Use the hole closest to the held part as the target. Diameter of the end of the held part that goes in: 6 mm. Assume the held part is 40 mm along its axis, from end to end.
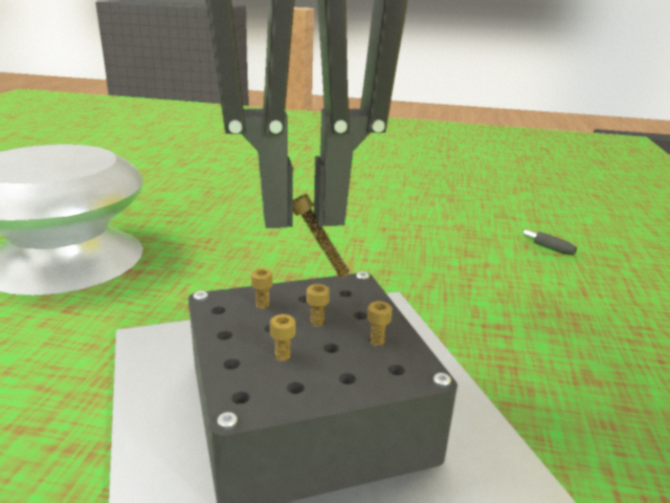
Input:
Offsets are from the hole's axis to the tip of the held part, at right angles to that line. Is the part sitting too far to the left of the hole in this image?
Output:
Yes
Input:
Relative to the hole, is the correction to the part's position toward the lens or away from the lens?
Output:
Away from the lens
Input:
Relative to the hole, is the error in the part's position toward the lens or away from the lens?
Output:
Toward the lens
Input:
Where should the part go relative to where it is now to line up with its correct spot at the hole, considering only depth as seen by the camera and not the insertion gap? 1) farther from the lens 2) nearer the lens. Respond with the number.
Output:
1
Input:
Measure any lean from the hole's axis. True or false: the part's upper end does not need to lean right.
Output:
false
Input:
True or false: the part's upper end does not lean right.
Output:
true
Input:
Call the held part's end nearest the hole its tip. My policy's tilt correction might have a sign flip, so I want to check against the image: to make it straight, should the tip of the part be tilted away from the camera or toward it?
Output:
The tip should be tilted away from the camera.
